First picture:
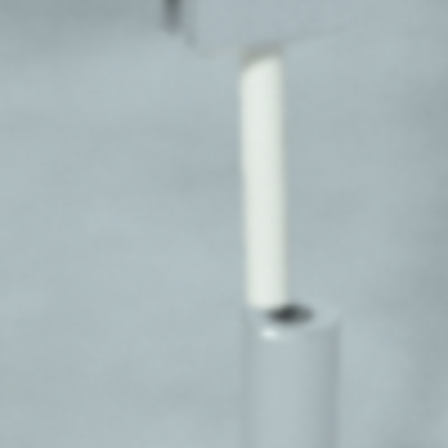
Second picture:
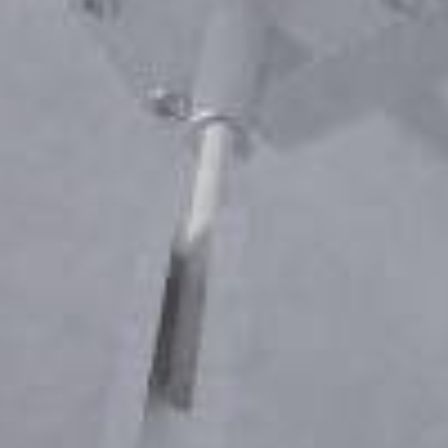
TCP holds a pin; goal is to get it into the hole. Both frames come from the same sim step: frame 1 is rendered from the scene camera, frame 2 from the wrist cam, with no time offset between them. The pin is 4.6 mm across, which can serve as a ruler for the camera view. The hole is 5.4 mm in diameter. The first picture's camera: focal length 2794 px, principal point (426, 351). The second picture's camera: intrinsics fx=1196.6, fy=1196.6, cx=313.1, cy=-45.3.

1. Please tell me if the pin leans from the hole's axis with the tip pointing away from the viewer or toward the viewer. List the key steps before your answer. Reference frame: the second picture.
If it were straight, the pin would be seen about 34° from end-on
It's seen about 32° from end-on
Its tail end leans 34 - 32 = 2° toward the viewer, so its tip points away from the viewer
Answer: Away
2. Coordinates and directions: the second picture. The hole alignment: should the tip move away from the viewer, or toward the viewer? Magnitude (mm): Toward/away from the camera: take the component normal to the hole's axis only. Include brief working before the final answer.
The second picture: tip at (219, 135), hole at (219, 142)
The first picture: tip at (268, 299), hole at (291, 314)
Let g be the gap along the axis, d the offset away from the second picture's camera, and s the offset to the right in the second picture
s ≈ -0.2 mm
In the second picture it looks -1.0 mm out along the axis: 0.57 g + 0.82 d = -1.0
In the first picture it looks 1.5 mm out along the axis: 0.91 g + 0.12 d + 0.39 s = 1.5
Solving: g = 2.1 mm, d = -2.7 mm
Answer: Away, 2.7 mm
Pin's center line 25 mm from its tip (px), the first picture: (262, 76)
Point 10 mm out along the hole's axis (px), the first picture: (293, 228)
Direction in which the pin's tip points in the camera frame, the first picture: [0.00, 0.91, 0.41]
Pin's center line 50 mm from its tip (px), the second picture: (186, 381)
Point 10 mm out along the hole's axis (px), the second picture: (212, 182)
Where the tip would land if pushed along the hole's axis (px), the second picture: (220, 127)
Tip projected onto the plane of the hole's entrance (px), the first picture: (268, 317)
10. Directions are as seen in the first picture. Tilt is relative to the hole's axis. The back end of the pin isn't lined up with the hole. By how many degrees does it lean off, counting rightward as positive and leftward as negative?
-2°
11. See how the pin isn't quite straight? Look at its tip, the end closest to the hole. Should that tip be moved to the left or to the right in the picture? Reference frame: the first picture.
Left
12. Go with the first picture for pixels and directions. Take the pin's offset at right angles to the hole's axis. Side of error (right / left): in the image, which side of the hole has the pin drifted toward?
Left
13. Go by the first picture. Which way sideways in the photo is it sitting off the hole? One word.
left
